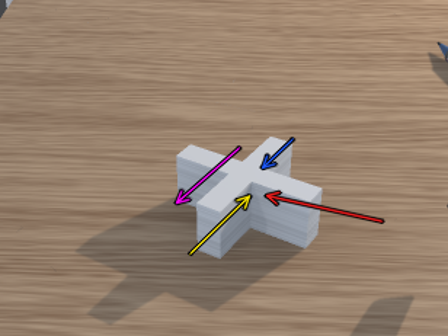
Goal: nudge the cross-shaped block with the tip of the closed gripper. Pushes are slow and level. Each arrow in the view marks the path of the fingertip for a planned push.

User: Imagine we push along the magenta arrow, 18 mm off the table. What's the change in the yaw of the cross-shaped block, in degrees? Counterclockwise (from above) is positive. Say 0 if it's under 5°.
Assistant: 48
